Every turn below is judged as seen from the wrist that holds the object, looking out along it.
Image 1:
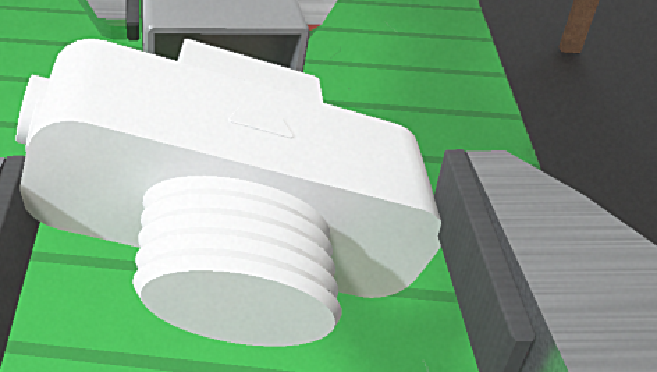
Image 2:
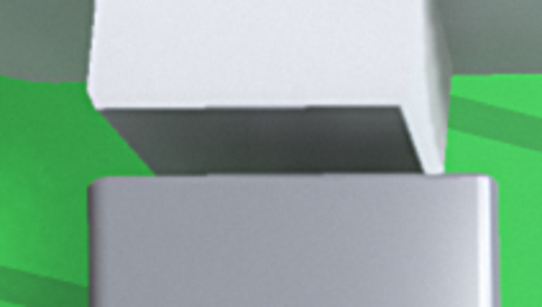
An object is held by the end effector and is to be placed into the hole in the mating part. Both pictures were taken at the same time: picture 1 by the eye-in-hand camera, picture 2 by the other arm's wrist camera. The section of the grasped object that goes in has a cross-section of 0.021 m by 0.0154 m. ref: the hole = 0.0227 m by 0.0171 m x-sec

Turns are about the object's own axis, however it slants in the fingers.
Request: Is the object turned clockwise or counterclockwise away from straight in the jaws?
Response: clockwise

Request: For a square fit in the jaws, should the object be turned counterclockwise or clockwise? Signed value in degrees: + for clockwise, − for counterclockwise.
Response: -19.5
